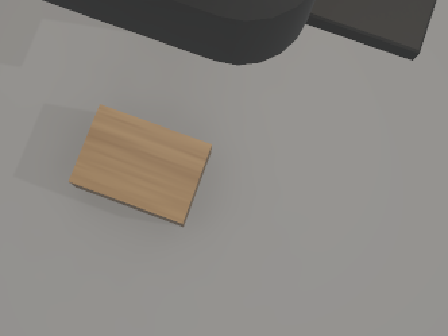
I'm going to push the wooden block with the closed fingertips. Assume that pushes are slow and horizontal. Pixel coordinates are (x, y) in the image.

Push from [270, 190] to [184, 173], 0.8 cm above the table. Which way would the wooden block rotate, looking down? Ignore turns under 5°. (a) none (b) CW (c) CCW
a
